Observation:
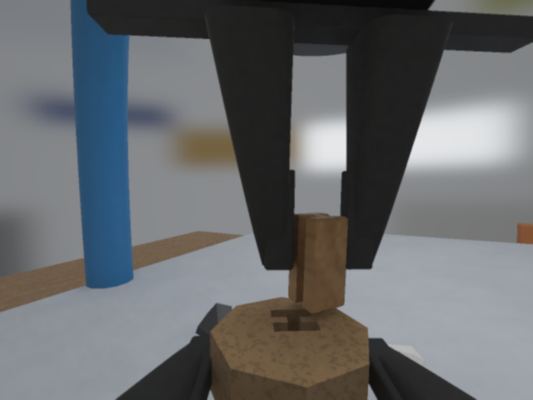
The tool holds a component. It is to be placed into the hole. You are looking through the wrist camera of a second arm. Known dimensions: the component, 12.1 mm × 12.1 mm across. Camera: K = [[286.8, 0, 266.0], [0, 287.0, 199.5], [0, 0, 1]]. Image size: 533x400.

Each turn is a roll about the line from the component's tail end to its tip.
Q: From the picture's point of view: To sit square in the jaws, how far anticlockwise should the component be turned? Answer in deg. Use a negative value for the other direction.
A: -25
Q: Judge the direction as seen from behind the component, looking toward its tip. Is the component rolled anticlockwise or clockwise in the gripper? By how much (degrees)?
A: Anticlockwise, 25 degrees
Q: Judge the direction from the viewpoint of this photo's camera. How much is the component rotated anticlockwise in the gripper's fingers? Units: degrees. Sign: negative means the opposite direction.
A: 25
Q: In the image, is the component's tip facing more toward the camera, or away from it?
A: Away
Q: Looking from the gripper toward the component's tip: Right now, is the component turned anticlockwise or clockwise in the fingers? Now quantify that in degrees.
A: Anticlockwise, 25 degrees
